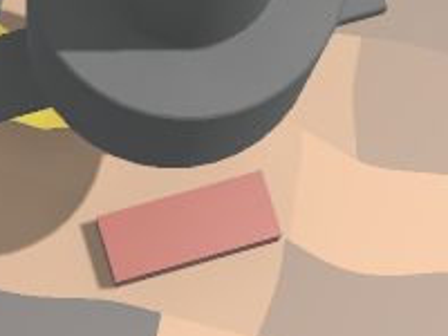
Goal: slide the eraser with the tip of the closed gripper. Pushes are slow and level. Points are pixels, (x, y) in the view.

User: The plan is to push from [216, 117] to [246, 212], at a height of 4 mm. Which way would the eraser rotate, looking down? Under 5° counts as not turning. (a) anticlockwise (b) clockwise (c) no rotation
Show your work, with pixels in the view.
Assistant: In the view, it goes mostly down.
The center of mass is at [187, 229].
The push's line passes right of the center of mass.
Pushing down, right of the center of mass, turns it clockwise.
Answer: b
